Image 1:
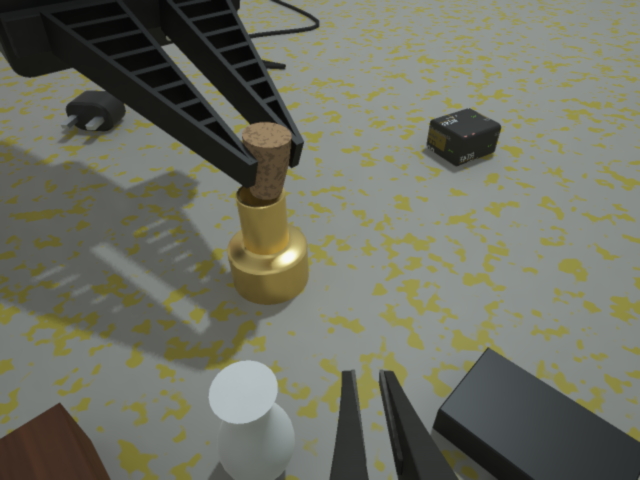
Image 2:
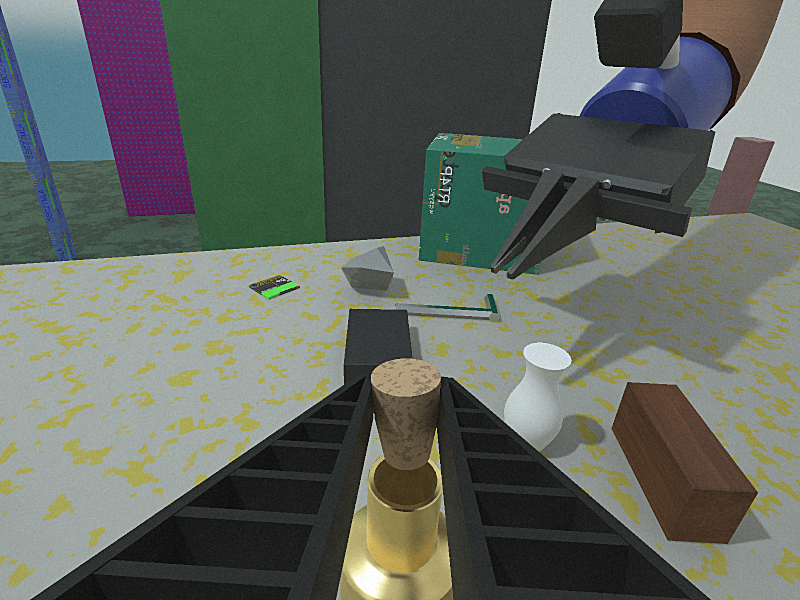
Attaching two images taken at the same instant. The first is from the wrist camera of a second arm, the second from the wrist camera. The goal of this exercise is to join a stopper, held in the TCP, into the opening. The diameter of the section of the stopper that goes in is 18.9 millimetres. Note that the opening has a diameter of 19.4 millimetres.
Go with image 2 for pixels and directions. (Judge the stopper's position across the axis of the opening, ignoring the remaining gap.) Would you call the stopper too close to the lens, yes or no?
No
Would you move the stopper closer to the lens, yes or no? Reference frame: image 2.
Yes
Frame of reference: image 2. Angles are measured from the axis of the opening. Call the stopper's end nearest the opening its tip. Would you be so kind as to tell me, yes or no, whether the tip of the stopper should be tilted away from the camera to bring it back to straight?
Yes
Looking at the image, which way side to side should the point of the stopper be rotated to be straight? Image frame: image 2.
Left
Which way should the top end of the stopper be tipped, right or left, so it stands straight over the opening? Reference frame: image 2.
It should be tipped right.
